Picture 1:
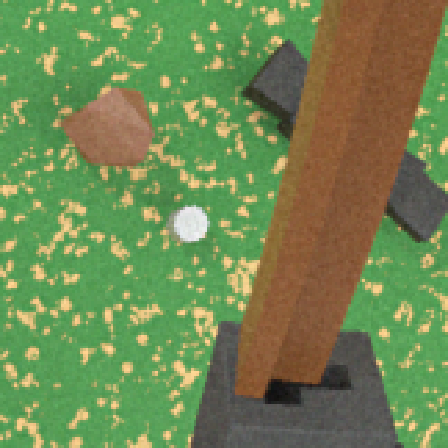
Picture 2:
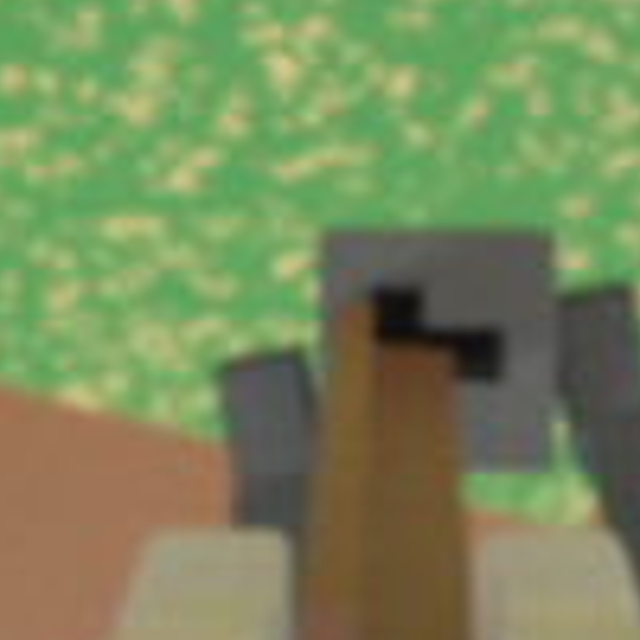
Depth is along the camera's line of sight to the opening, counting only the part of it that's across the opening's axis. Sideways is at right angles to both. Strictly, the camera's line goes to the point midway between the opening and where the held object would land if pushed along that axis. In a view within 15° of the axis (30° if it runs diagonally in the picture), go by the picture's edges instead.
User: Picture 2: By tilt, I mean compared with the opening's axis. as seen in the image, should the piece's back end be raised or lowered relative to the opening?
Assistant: it should be raised.
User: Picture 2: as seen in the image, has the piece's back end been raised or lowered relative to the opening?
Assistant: it's been lowered.
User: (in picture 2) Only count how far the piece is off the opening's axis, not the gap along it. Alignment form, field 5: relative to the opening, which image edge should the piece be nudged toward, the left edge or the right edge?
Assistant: Right edge
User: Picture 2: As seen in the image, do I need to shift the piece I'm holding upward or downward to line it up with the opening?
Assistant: upward
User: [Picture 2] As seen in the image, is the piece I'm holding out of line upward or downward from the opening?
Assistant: downward
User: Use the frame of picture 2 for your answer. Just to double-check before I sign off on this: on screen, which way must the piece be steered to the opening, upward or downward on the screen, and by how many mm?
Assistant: Upward, 1.1 mm
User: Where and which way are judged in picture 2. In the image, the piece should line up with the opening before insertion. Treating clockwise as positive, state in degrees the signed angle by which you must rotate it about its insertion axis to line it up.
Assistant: -5°
